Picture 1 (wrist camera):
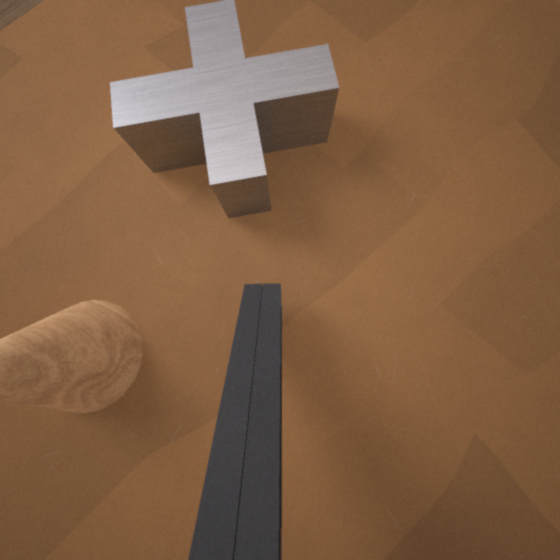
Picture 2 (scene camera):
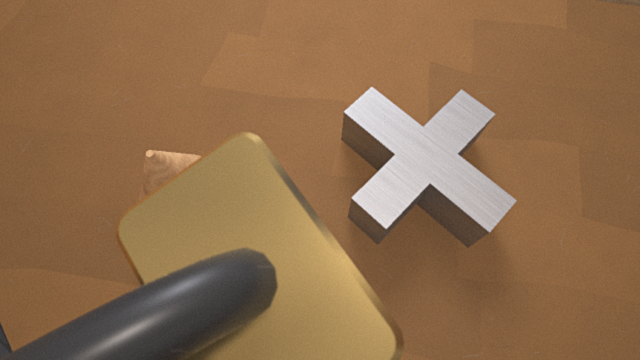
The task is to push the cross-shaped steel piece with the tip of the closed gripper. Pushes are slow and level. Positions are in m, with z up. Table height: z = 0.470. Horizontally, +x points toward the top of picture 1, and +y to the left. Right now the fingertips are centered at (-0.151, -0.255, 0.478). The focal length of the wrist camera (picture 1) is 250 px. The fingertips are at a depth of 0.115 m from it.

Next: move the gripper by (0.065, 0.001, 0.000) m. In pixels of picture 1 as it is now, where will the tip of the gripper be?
(264, 172)

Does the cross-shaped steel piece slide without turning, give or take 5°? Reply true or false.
false
